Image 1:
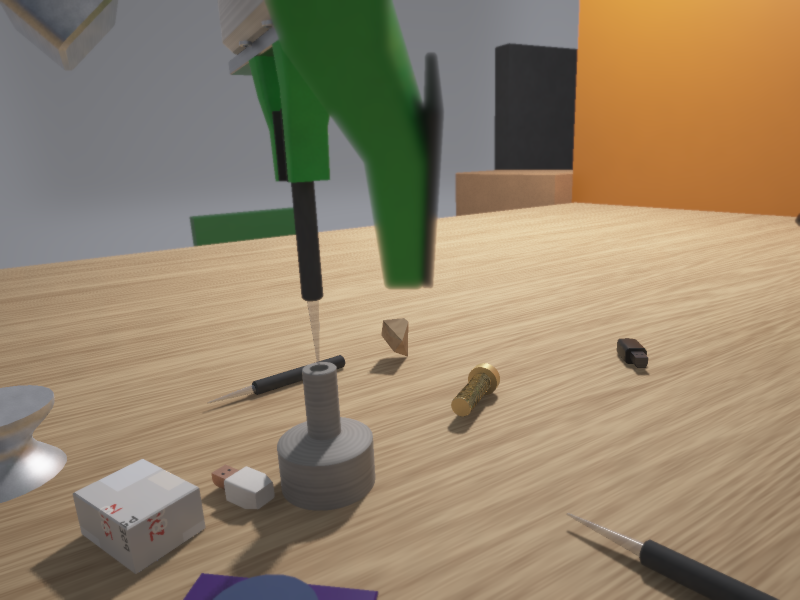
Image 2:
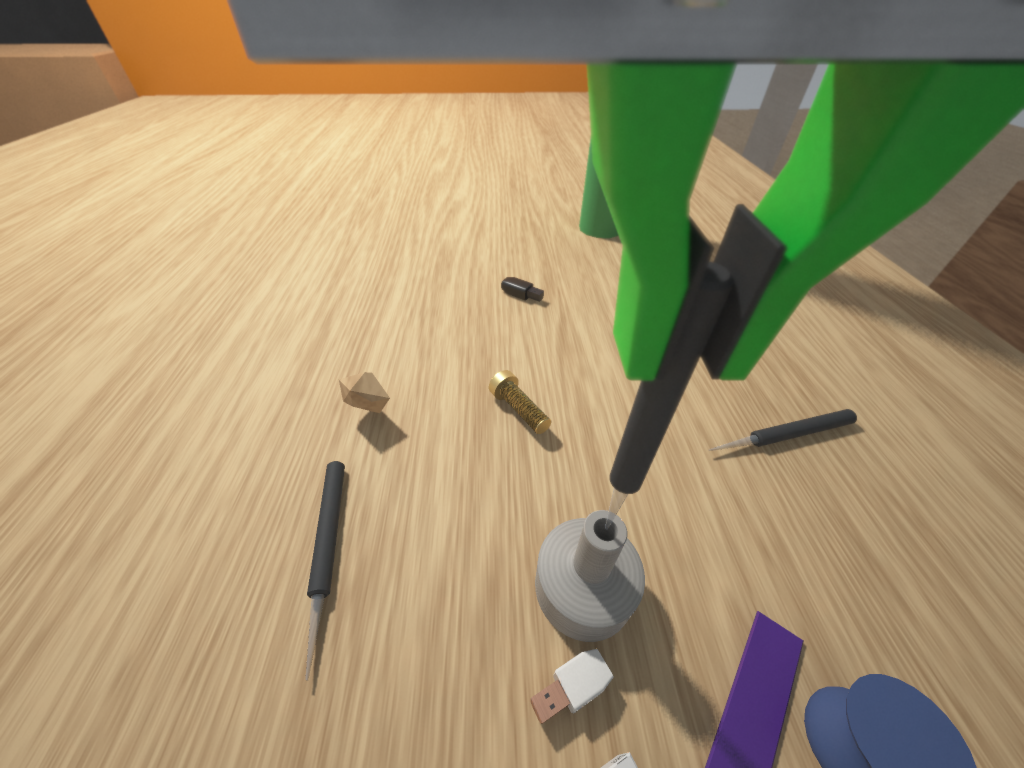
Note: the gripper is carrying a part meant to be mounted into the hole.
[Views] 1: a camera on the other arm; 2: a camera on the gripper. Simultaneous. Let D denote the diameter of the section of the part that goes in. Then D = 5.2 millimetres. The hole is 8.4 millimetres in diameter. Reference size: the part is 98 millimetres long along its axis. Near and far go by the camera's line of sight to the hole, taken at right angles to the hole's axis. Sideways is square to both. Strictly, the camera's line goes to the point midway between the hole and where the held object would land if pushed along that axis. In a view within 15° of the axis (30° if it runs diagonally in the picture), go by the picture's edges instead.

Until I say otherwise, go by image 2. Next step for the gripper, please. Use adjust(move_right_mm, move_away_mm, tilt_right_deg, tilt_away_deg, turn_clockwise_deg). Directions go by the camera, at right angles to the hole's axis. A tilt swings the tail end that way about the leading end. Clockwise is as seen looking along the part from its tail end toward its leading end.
adjust(-0.1, 0.1, 0, 0, 0)

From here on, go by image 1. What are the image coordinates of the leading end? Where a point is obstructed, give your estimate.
(318, 365)

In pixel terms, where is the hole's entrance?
(319, 367)

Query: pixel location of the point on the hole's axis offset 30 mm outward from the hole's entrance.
(313, 302)

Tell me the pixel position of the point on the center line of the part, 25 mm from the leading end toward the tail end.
(313, 310)

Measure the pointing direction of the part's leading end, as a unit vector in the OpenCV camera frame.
[0.04, 0.96, 0.26]

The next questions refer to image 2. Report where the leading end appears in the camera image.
(606, 528)

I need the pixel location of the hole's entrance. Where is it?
(605, 529)

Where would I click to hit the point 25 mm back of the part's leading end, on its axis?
(621, 491)

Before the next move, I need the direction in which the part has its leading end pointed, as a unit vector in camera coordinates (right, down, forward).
[0.00, 0.70, 0.72]

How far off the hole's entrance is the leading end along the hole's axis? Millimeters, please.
1.2 mm

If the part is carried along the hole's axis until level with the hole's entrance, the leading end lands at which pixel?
(605, 529)

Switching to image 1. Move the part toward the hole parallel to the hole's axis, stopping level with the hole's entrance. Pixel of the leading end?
(318, 368)
